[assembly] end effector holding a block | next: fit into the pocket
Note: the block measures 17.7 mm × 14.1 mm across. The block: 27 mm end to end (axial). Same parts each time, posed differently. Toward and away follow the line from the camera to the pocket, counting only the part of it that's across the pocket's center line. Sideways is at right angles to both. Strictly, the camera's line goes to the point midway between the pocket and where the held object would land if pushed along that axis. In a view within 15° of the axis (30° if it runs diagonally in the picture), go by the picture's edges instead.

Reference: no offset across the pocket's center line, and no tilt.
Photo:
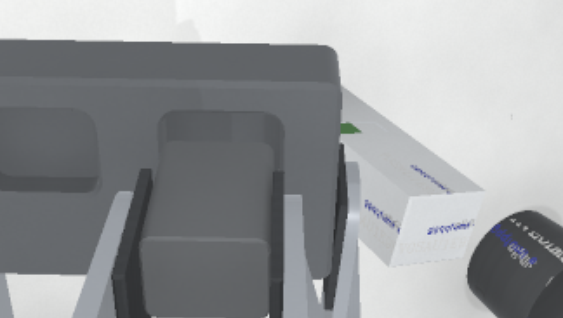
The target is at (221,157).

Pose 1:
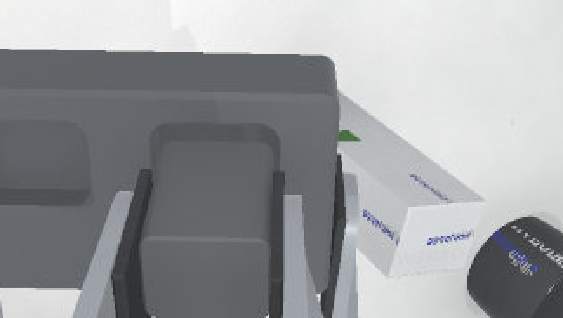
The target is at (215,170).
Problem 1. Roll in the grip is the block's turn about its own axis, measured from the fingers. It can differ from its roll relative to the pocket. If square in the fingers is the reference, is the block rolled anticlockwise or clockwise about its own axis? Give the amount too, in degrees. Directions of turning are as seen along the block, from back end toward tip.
0 degrees
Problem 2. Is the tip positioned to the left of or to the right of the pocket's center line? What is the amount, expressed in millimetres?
right, 0.6 mm
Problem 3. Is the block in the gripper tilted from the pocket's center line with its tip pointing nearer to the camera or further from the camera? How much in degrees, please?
0 degrees

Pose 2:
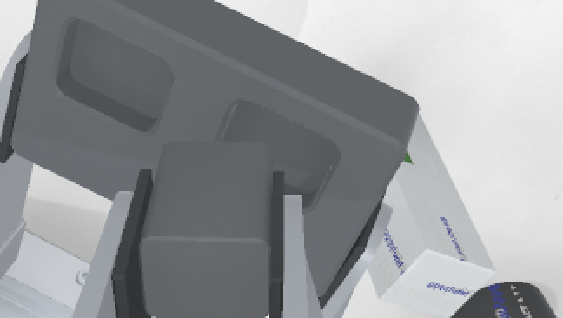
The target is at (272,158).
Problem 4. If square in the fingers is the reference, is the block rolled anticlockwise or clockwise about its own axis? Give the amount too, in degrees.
0 degrees
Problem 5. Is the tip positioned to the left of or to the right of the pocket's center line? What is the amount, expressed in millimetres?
left, 6.1 mm
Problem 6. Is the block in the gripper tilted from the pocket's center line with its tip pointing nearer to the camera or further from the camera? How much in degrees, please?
further, 9 degrees

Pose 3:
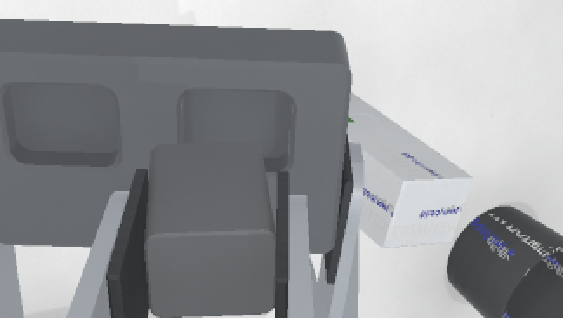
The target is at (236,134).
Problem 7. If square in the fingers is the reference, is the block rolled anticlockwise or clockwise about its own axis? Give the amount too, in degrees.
0 degrees
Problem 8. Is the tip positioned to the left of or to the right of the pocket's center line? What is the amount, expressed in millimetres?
left, 4.3 mm
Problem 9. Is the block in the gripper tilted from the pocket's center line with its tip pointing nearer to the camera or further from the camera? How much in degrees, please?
further, 2 degrees
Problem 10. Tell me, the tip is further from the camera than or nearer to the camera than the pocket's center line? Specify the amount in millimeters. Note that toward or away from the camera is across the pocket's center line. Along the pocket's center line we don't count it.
nearer, 0.1 mm

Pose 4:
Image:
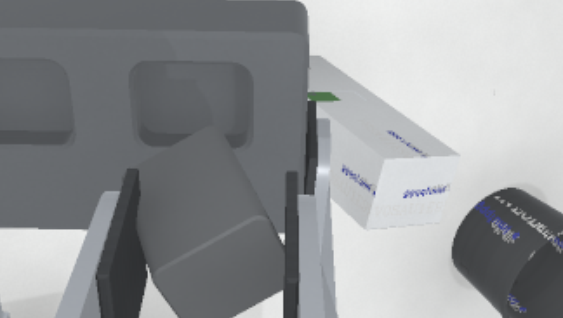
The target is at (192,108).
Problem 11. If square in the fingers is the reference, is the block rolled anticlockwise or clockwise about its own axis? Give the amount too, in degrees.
anticlockwise, 24 degrees
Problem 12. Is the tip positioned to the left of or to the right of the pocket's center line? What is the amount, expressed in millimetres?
right, 1.3 mm
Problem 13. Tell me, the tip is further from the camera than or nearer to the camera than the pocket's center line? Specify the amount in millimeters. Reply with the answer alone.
further, 5.1 mm

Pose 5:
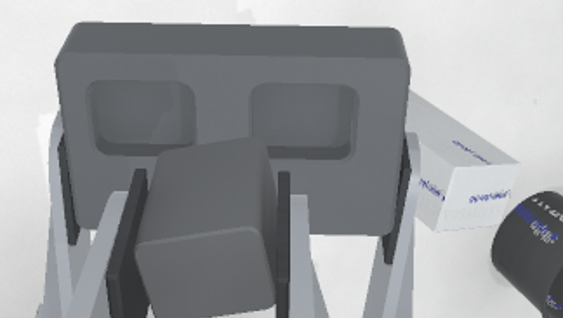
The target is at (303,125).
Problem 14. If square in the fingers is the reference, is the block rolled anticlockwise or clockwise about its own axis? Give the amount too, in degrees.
anticlockwise, 12 degrees
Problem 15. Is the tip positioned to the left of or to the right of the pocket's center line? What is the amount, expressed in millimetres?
left, 14.3 mm
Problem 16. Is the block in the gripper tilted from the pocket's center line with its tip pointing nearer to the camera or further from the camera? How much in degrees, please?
further, 2 degrees
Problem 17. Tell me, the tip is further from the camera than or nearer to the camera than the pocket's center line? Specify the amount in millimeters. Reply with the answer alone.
nearer, 4.7 mm

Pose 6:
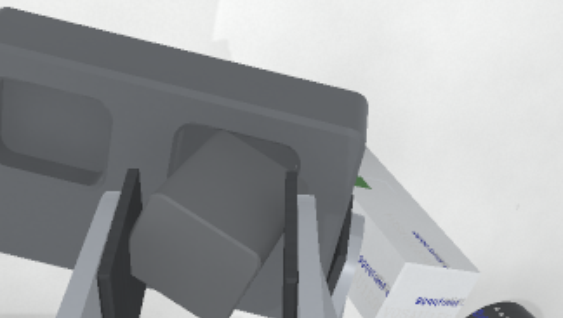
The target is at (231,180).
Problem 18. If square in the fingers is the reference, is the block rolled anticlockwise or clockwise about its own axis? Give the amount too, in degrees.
clockwise, 27 degrees
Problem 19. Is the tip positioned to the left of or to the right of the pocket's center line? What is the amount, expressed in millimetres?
right, 2.8 mm
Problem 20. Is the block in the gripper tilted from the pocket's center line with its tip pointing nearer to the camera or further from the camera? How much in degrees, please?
further, 2 degrees

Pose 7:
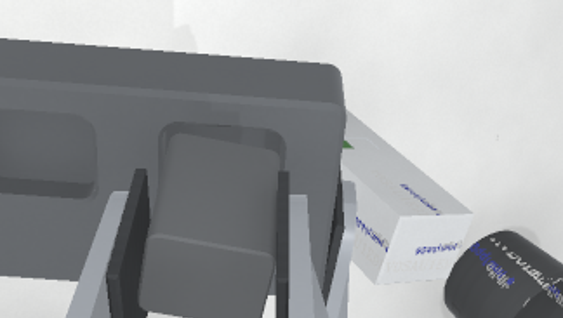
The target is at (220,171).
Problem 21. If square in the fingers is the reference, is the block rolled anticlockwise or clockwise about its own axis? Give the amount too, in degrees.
clockwise, 11 degrees
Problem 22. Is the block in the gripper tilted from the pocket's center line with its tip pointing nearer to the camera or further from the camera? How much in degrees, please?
nearer, 2 degrees
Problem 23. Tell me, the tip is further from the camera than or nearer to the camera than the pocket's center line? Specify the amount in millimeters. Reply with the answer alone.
nearer, 1.8 mm
